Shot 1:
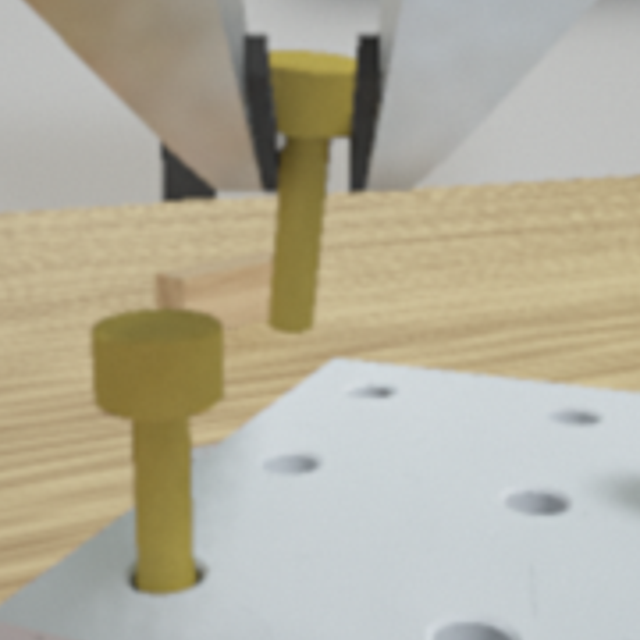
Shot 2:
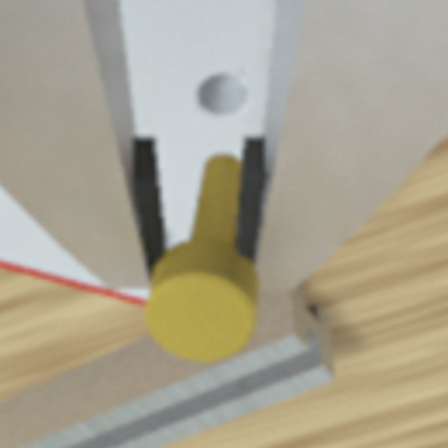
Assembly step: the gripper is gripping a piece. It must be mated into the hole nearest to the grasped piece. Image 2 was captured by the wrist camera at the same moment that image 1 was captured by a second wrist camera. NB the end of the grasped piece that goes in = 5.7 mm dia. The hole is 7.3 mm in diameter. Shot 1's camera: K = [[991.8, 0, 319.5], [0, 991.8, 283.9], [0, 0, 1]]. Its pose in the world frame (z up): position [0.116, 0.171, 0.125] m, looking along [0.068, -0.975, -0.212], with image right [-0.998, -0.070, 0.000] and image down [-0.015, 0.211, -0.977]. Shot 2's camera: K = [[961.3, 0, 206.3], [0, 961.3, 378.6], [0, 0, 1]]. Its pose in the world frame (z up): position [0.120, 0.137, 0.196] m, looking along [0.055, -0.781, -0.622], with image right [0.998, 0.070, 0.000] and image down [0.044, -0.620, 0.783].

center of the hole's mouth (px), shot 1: (291, 461)
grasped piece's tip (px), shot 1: (290, 324)
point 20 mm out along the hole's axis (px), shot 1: (290, 309)
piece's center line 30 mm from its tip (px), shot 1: (312, 78)
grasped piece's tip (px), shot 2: (223, 171)
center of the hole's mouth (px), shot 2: (222, 97)
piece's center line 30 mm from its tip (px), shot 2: (201, 309)
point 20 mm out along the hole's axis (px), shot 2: (224, 187)
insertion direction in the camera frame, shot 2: [0.00, -0.78, 0.62]
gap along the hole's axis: 18.5 mm
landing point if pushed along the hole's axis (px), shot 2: (222, 89)
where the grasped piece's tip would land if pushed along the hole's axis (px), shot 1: (291, 465)
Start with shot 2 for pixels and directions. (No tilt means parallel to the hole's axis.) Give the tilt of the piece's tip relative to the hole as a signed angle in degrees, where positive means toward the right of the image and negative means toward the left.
+5°
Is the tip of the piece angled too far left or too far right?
Too far right
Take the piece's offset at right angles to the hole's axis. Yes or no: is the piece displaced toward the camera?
Yes
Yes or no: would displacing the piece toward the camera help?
No
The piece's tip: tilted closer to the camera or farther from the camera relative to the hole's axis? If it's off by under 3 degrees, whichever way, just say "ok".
farther
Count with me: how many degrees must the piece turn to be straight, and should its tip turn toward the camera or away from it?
9 degrees, toward the camera.
